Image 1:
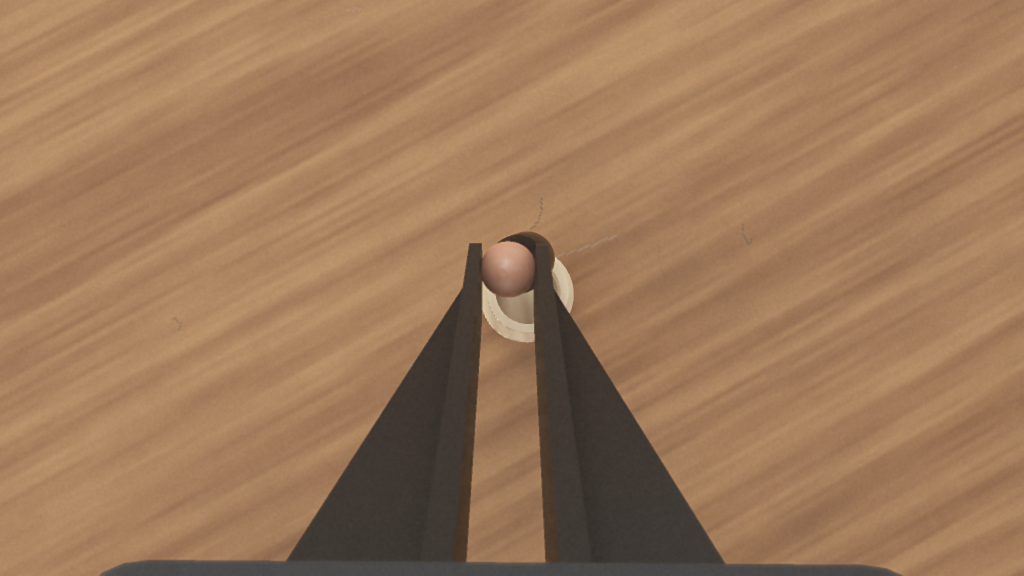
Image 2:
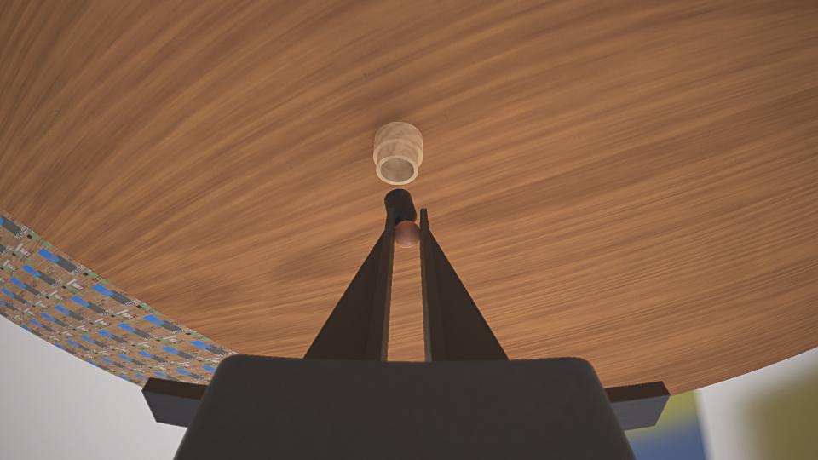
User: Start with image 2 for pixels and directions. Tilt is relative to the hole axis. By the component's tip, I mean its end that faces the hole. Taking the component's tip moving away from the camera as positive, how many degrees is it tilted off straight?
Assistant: 12°
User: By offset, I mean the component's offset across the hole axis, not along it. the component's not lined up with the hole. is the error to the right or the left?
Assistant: to the right
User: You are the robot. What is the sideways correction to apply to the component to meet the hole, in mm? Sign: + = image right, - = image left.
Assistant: -0.8 mm
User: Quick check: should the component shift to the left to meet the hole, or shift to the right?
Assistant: It should shift to the left.
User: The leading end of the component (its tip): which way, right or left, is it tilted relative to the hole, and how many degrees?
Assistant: Left, 11°
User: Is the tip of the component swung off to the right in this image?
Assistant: No.
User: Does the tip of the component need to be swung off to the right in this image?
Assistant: Yes.
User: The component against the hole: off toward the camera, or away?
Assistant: away
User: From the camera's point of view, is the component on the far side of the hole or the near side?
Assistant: The far side
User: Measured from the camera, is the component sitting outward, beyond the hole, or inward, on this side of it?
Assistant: Outward
